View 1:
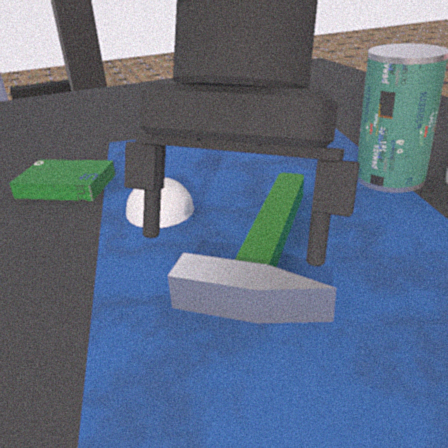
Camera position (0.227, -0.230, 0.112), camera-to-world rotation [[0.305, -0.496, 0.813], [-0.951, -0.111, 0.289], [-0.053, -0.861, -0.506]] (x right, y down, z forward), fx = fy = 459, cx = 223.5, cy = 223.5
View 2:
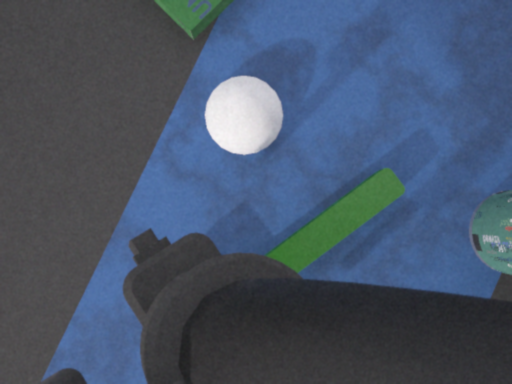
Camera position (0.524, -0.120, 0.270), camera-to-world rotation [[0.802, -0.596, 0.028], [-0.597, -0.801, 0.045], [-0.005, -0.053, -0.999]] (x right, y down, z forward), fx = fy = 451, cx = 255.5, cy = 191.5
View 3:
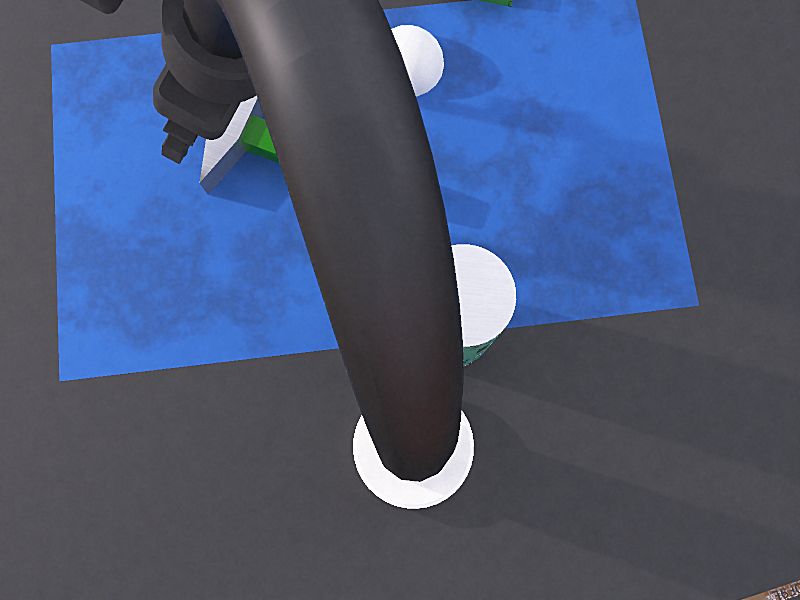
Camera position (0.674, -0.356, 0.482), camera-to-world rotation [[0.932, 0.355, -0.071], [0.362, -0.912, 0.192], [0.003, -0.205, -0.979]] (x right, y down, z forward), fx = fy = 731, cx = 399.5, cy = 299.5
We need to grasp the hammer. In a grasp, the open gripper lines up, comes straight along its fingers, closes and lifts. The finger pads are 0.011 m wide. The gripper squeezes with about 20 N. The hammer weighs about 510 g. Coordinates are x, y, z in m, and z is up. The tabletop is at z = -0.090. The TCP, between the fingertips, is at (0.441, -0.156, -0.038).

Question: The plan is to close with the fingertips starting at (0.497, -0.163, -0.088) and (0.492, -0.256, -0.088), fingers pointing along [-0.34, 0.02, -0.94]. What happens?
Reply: A finger hits the hammer on the way in.
